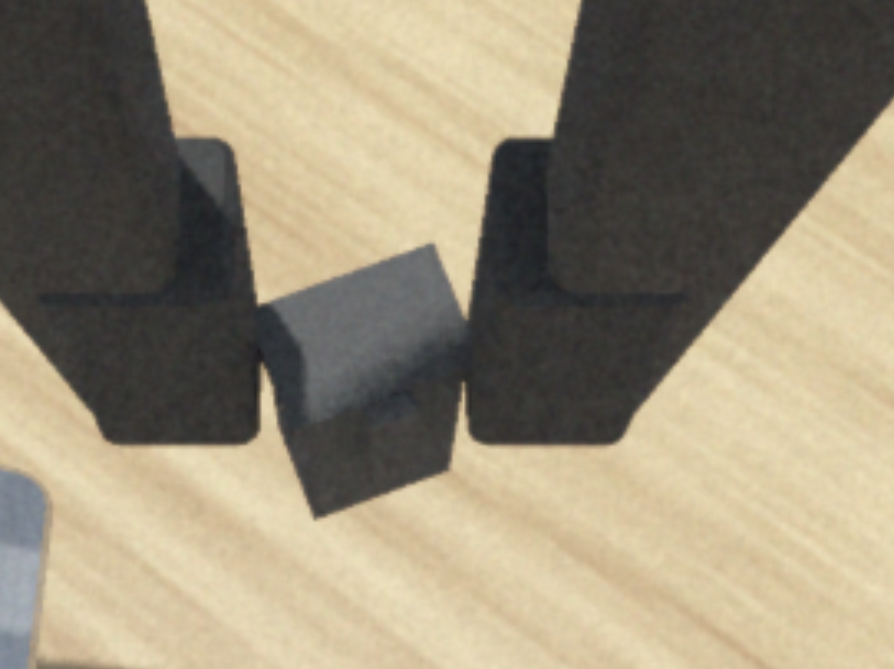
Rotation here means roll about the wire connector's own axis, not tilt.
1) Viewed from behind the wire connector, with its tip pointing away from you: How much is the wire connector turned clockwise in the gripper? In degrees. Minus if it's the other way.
-21
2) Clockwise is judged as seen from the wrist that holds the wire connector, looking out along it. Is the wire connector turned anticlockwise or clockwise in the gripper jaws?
anticlockwise
